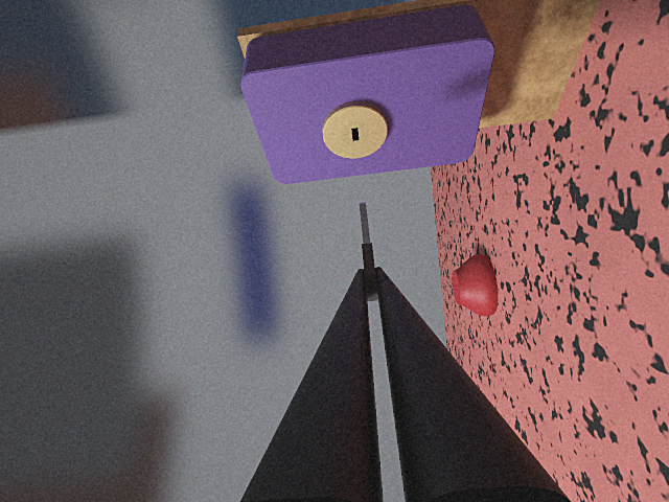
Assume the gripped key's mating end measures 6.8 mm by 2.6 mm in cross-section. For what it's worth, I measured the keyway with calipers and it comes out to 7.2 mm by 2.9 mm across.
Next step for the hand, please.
It's lined up and straight, so slide it straight in.
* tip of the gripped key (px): x=362, y=204
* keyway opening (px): x=355, y=134
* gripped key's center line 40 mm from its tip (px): x=372, y=295
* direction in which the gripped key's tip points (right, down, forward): [-0.04, -0.83, 0.56]
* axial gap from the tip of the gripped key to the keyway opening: 41.4 mm
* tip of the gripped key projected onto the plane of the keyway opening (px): x=355, y=134
